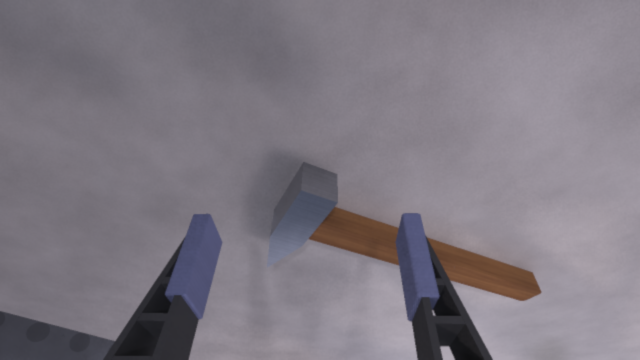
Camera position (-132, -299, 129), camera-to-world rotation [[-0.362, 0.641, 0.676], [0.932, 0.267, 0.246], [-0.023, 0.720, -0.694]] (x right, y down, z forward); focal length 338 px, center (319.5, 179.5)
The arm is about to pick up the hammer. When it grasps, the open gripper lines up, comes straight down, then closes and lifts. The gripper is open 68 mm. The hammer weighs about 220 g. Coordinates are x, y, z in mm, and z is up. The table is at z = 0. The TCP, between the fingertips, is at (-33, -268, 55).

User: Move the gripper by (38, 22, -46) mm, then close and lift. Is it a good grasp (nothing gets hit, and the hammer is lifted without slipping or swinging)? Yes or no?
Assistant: Yes

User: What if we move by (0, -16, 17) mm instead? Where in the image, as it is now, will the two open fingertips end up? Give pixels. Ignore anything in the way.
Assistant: (156, 260) and (362, 260)

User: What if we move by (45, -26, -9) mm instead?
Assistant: (150, 252) and (295, 252)

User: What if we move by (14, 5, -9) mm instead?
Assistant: (229, 230) and (389, 230)

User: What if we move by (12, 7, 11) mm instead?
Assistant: (224, 272) and (402, 273)

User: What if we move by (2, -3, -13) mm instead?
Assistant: (217, 202) and (385, 202)

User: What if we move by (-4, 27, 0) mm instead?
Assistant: (288, 238) and (465, 238)

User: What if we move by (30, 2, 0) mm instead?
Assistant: (211, 266) and (366, 267)
